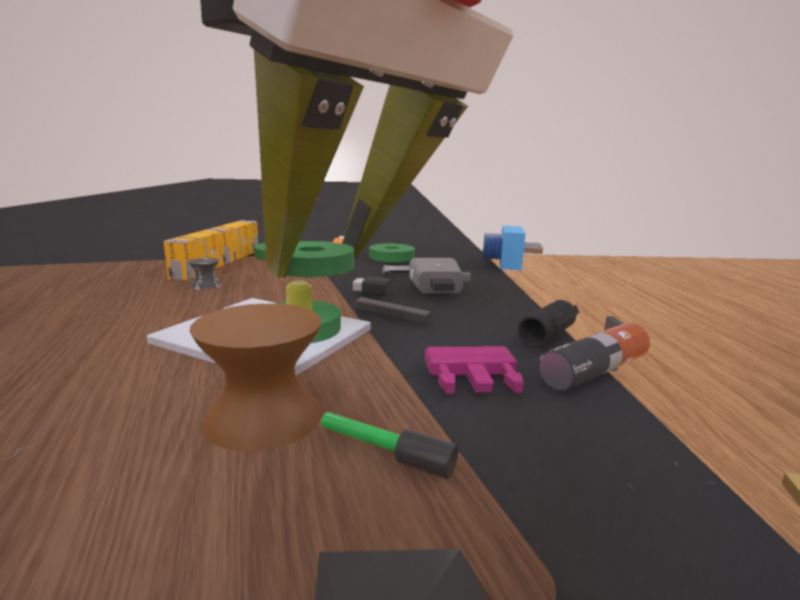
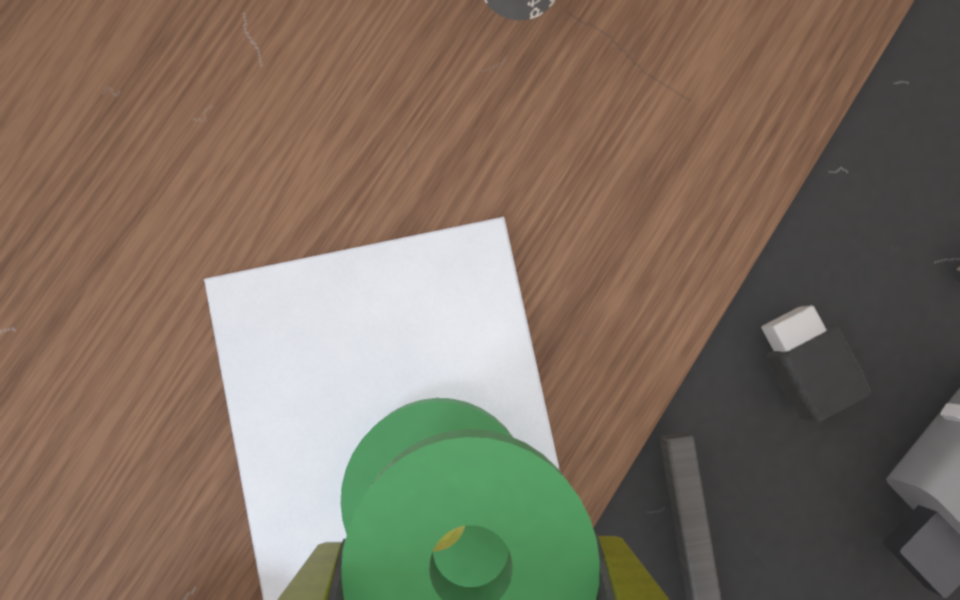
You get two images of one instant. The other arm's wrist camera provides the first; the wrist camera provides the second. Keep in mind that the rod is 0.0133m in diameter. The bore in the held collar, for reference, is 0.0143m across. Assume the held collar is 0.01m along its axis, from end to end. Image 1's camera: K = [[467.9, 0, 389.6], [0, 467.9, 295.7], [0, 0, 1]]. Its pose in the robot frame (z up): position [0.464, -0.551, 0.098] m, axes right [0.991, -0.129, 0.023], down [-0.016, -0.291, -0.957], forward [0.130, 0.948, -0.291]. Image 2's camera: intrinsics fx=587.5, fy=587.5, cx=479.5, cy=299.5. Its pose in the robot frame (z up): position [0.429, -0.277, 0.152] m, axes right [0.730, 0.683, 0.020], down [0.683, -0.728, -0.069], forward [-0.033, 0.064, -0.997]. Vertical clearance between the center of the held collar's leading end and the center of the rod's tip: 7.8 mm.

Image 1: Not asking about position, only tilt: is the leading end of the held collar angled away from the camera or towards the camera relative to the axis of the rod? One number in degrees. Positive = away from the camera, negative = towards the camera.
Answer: 0
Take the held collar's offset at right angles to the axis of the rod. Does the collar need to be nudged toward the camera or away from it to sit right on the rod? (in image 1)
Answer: Toward it
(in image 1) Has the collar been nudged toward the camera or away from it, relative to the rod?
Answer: Away from it
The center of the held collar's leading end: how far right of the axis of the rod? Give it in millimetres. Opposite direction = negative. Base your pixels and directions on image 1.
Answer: 7
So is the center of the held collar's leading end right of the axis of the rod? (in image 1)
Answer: Yes
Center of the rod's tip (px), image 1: (298, 282)
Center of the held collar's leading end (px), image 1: (312, 267)
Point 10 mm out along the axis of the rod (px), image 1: (298, 264)
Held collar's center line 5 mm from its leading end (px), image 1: (312, 257)
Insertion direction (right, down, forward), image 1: [-0.02, 0.96, 0.29]
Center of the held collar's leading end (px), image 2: (470, 547)
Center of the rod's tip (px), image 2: (432, 520)
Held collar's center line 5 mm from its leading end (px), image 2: (470, 557)
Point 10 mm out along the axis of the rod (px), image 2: (429, 537)
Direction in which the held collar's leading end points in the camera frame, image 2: [-0.02, 0.07, 1.00]
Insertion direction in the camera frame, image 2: [-0.02, 0.07, 1.00]
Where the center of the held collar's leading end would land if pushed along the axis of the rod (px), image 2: (470, 534)
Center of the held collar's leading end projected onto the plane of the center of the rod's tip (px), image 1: (312, 281)
